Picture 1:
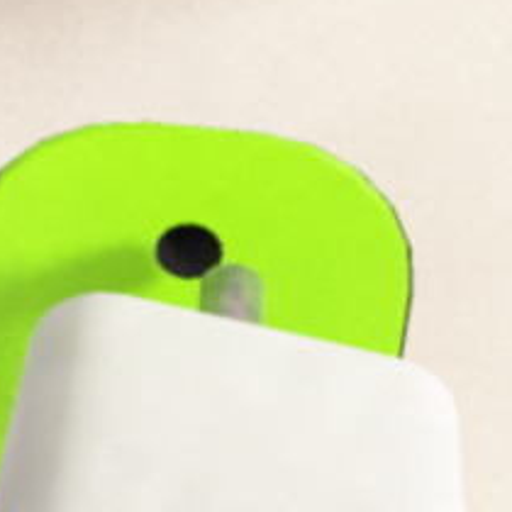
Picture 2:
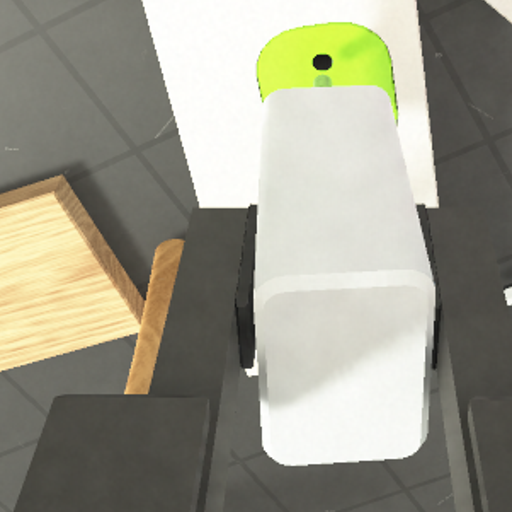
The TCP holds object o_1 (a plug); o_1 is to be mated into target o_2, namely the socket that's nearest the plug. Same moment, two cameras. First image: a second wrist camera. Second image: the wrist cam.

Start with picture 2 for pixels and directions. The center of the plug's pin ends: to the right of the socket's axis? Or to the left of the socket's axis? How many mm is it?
1.4 mm left
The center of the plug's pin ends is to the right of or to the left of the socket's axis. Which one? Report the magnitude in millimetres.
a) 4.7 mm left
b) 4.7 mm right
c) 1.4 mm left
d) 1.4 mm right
c
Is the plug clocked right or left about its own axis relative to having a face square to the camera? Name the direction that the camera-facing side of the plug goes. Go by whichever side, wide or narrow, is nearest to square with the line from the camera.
right
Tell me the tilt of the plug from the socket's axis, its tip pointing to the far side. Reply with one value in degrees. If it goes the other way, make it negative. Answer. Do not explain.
1
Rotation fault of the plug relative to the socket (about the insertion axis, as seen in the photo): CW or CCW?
CW
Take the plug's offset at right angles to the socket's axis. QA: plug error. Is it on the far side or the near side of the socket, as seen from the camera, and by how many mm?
Far side, 1.8 mm
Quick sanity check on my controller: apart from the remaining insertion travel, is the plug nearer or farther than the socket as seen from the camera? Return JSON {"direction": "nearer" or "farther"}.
{"direction": "farther"}
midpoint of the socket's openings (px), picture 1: [176, 361]
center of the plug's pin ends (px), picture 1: [200, 393]
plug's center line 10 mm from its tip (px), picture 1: [192, 494]
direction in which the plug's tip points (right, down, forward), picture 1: [0.09, -0.43, 0.90]
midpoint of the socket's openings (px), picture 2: [328, 96]
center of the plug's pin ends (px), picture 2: [323, 116]
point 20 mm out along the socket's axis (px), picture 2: [330, 154]
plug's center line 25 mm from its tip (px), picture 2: [330, 195]
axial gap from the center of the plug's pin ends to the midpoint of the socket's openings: 5.3 mm
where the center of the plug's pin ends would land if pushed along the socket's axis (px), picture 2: [322, 102]
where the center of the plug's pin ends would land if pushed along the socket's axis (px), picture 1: [201, 345]
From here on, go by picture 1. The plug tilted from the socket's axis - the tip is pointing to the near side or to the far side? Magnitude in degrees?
1 deg to the near side
